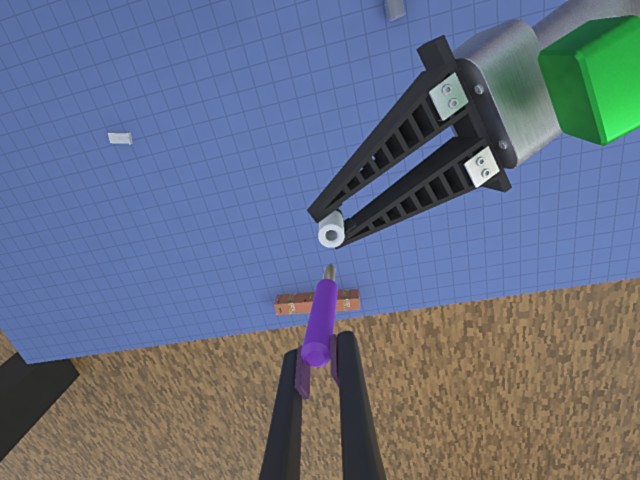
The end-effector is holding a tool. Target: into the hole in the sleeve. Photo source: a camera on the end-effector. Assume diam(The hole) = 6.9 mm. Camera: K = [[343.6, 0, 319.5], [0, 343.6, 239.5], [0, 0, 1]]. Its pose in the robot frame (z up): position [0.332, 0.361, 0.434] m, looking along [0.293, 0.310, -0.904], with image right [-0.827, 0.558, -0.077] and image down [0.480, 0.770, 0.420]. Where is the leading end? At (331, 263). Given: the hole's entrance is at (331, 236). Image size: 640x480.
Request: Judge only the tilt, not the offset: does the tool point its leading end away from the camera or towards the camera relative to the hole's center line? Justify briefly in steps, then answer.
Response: If it were straight, the tool would be seen about 31° from end-on
It's seen about 24° from end-on
Its back end leans 31 - 24 = 7° towards the camera, so its leading end points away from the camera
Final answer: away
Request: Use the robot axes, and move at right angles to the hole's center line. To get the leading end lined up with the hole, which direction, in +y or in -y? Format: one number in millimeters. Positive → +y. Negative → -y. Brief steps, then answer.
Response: Move right ≈ 0.2 mm, along [-0.84, 0.54, -0.05]
Move away from the camera ≈ -15.1 mm, along [0.54, 0.84, -0.05]
y: 0.2 × 0.54 + -15.1 × 0.84 = -12.6 mm
Final answer: -12.6
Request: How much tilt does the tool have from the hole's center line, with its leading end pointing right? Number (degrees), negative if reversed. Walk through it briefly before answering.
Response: Leading end at (331, 263)
50 mm back along its center line: (323, 310)
If it were straight, that would be at (331, 325)
The difference has a component of 8.0 px left
At about 2.37 px/mm, that's 8.0 / 2.37 = 3.4 mm
Its back end leans asin(3.4 / 50) = 4° that way, so its leading end points right
Final answer: 4
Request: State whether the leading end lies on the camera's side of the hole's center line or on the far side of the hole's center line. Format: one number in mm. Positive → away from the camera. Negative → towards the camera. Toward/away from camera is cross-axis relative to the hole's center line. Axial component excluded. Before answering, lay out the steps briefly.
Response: Leading end at (331, 263), hole at (331, 236)
Gap along the axis ≈ 3.8 mm
Pushed straight in, it lands at (331, 260)
Its miss has a component of 23.8 px away from the camera
Scale that way ≈ 1.58 px/mm
Offset = 23.8 / 1.58 = 15.1 mm
Final answer: 15.1
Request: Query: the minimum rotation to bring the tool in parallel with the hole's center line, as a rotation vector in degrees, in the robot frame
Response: [-9, 1, 0]
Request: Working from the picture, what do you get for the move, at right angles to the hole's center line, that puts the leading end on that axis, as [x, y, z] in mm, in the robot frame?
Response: [-8.4, -12.5, 0.7]
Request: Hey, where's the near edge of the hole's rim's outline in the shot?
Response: (331, 230)
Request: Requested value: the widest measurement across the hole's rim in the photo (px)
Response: 13
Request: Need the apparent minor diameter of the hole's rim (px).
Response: 11
